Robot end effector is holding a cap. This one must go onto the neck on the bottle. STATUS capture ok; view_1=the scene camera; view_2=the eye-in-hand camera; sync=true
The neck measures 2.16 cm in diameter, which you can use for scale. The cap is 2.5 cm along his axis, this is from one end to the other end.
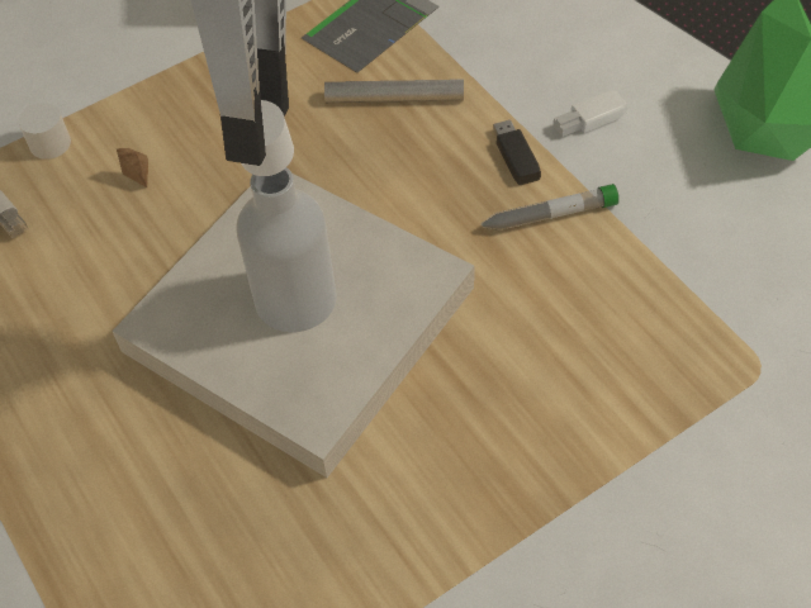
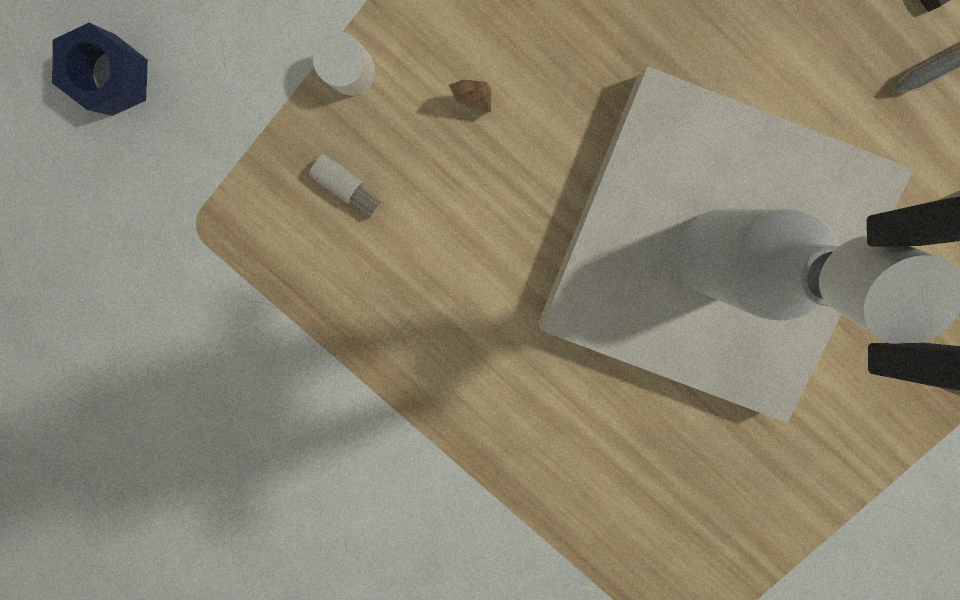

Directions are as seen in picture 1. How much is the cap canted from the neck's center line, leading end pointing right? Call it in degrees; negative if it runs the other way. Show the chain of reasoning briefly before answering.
Leading end at x=266, y=152
10 mm back along its center line: x=262, y=141
If it were straight, that would be at x=263, y=138
The difference has a component of 1.9 px left
At about 2.11 px/mm, that's 1.9 / 2.11 = 0.9 mm
Its back end leans asin(0.9 / 10) = 5° that way, so its leading end points right
Answer: 5
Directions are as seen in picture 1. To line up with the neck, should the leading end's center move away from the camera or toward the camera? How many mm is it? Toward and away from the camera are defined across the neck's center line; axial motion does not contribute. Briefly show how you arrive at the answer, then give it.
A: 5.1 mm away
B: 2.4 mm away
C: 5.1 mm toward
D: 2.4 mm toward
Picture 1: leading end at x=266, y=152, neck at x=271, y=179
Picture 2: leading end at x=862, y=275, neck at x=832, y=276
Let g be the gap along the axis, d the offset away from picture 1's camera, and s the offset to the right in picture 1
s ≈ 0.3 mm
In picture 1 it looks 13.2 mm out along the axis: 0.66 g + 0.75 d = 13.2
In picture 2 it looks 7.7 mm out along the axis: 0.51 g - 0.53 d + 0.68 s = 7.7
Solving: g = 17.2 mm, d = 2.4 mm
Answer: D
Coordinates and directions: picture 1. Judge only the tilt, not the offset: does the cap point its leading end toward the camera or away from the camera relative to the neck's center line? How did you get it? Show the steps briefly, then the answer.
Leading end at x=266, y=152
10 mm back along its center line: x=262, y=141
If it were straight, that would be at x=263, y=138
The difference has a component of 2.3 px toward the camera
At about 1.54 px/mm, that's 2.3 / 1.54 = 1.5 mm
Its back end leans asin(1.5 / 10) = 9° that way, so its leading end points away from the camera
Answer: Away
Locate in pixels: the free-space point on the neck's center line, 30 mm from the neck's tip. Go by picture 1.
x=263, y=138
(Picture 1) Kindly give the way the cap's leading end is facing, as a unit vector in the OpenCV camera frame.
[0.09, 0.42, 0.90]
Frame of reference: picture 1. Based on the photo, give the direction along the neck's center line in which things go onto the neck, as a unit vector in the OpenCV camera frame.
[0.04, 0.57, 0.82]
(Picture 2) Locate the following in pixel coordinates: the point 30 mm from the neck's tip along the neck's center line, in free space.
x=890, y=288
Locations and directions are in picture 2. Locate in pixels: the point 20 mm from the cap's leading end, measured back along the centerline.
x=903, y=295
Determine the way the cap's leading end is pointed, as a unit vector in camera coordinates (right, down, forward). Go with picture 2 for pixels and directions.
[0.05, -0.33, 0.94]
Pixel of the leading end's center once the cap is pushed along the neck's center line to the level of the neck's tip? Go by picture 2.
x=831, y=269
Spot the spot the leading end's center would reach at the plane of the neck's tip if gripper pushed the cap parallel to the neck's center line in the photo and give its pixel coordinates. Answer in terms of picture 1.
x=271, y=176
